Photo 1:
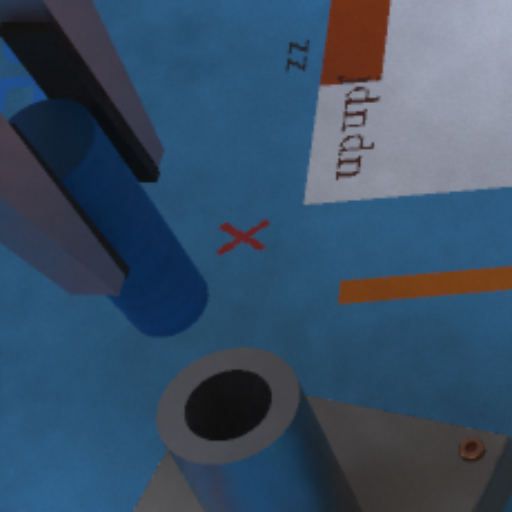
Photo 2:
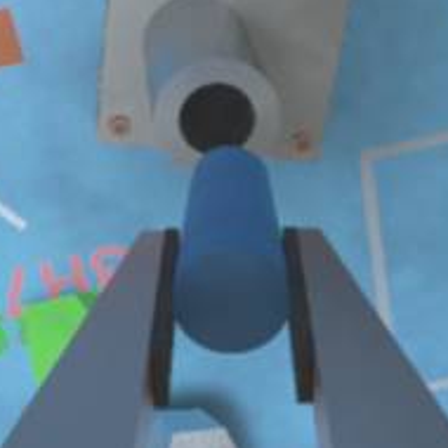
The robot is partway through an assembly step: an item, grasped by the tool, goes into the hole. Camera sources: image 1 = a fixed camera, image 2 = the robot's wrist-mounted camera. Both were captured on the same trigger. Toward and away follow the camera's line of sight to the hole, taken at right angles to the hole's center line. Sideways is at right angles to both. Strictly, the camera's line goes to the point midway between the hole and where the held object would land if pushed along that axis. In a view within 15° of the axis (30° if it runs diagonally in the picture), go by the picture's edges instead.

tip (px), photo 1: x=169, y=302
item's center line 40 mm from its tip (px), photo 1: x=53, y=155
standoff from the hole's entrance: 29.2 mm
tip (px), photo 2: x=230, y=182
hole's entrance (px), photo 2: x=217, y=119
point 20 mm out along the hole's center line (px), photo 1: x=189, y=333
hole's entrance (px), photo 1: x=228, y=405

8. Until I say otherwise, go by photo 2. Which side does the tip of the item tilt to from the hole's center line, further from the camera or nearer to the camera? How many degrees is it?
further, 5°

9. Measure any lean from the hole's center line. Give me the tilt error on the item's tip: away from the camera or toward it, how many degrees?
Away from the camera, 5°
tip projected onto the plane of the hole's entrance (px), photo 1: x=226, y=409
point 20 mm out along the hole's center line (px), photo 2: x=228, y=160
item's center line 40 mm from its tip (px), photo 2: x=231, y=291

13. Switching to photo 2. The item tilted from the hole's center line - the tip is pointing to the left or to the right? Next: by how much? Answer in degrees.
right, 6°

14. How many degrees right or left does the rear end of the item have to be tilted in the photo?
6° right.
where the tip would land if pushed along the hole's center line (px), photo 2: x=212, y=120

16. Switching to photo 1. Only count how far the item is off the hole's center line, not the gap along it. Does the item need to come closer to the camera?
No.

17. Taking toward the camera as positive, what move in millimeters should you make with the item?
-0.7 mm

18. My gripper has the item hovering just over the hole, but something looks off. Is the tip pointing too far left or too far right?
Too far right.

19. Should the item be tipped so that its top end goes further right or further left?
right
